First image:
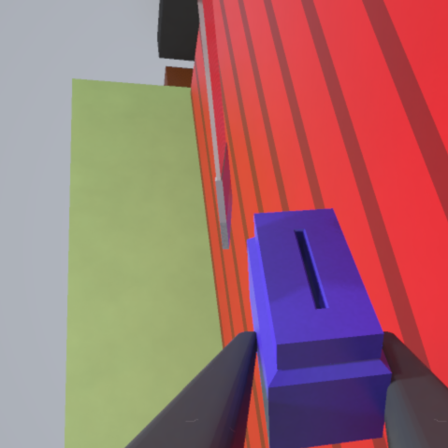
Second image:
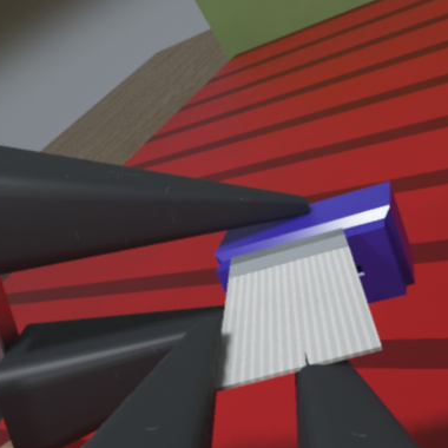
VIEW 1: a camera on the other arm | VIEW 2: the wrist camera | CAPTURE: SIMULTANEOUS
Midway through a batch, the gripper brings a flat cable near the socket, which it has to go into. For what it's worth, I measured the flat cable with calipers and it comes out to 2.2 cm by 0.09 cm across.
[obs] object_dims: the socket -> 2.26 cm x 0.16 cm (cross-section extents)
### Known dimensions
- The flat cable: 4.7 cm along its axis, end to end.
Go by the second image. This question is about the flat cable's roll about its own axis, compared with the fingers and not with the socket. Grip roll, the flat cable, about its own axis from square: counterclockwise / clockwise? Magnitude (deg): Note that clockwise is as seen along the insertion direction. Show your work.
Across its tip, its midline runs from [232, 260] to [342, 229]
Square in the fingers, that would run from [229, 243] to [344, 246]
So it's rolled about 18° counterclockwise
=> 18° counterclockwise
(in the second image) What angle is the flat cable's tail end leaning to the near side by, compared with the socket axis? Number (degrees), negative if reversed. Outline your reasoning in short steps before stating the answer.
If it were straight, the flat cable would be seen about 26° from end-on
It's seen about 20° from end-on
Its tail end leans 26 - 20 = 6° to the near side, so its tip points to the far side
=> 6
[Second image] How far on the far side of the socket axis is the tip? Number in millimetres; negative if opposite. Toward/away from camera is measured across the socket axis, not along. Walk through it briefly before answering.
The second image: tip at [286, 245], socket at [309, 283]
The first image: tip at [228, 221], socket at [309, 264]
Let g be the gap along the axis, d the offset away from the second image's camera, and s the offset to the right in the second image
s ≈ -6.3 mm
In the second image it looks -6.1 mm out along the axis: 0.47 g + 0.88 d + 0.04 s = -6.1
In the first image it looks 6.6 mm out along the axis: 0.81 g - 0.22 d + 0.54 s = 6.6
Solving: g = 9.2 mm, d = -11.6 mm
=> -11.6
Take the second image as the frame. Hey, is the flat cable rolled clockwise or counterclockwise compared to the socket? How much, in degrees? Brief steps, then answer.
Across its tip, its midline runs from [232, 260] to [342, 229]
Matched to the socket, that would run from [233, 263] to [341, 226]
So it's rolled about 4° clockwise
=> 4° clockwise
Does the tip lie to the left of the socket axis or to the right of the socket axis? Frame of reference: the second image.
left
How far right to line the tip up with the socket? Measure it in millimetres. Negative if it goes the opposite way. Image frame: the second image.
6.3
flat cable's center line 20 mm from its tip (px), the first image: [215, 91]
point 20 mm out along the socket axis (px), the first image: [312, 156]
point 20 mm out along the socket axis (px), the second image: [298, 333]
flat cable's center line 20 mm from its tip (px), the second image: [290, 286]
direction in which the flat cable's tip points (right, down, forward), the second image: [0.02, -0.31, 0.95]
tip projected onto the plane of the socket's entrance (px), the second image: [292, 226]
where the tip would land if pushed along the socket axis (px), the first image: [231, 267]
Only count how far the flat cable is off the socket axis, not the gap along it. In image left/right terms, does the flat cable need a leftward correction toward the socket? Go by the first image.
No
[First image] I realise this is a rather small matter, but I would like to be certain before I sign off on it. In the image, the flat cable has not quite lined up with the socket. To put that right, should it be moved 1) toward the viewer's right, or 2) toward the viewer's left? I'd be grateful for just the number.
1
